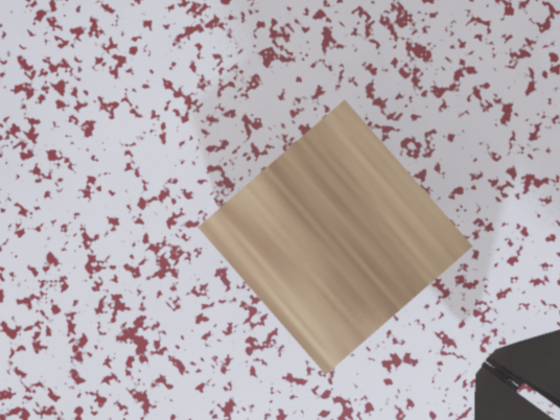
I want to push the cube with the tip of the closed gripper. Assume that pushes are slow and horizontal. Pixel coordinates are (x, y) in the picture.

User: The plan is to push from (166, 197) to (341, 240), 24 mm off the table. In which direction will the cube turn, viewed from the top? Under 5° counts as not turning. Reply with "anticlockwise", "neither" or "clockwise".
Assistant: anticlockwise
